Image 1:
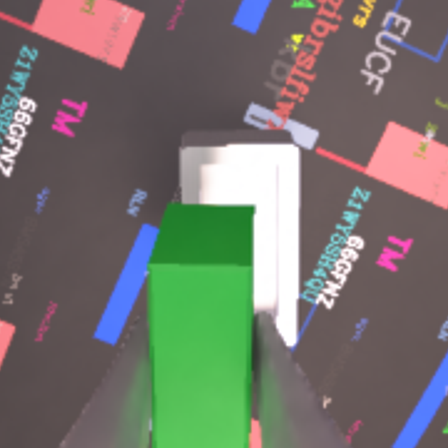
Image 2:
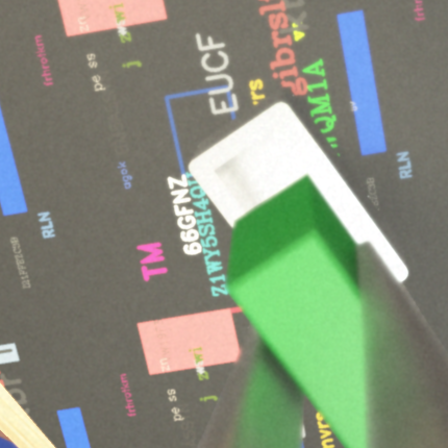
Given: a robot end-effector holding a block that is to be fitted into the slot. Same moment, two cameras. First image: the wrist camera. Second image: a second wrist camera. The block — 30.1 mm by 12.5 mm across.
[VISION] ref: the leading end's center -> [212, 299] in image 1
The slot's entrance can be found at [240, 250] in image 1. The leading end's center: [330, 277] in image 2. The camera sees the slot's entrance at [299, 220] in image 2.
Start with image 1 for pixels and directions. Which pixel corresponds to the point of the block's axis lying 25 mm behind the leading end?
[200, 379]

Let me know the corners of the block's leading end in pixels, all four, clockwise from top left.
[172, 206], [251, 207], [248, 386], [175, 384]

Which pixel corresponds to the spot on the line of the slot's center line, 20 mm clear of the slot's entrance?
[245, 296]

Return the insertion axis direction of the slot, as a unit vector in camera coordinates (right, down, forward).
[0.00, -0.25, 0.97]

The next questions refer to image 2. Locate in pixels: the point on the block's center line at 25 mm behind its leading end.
[342, 359]

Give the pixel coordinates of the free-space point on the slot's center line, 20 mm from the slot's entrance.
[295, 269]

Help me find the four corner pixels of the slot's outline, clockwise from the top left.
[213, 170], [278, 126], [383, 270], [319, 311]

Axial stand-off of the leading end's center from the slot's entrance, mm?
26 mm

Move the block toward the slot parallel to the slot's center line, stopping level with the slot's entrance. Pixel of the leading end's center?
[331, 214]

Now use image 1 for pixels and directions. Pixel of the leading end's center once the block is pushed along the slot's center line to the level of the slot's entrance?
[210, 240]

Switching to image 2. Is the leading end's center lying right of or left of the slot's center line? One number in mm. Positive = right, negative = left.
5

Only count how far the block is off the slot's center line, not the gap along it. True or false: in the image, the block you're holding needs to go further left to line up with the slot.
True

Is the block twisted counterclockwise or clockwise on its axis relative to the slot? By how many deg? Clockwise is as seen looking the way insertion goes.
clockwise, 1°

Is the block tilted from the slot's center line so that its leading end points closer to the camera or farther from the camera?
farther

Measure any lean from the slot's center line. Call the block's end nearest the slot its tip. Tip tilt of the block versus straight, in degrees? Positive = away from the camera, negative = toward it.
+2°

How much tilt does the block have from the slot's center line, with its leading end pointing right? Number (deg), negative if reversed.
-3

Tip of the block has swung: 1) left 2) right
1

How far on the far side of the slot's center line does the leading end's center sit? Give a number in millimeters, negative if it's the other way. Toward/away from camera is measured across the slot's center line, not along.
-2

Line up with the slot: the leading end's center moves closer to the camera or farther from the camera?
farther

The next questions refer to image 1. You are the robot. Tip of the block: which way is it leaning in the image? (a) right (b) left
a

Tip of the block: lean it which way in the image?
Left
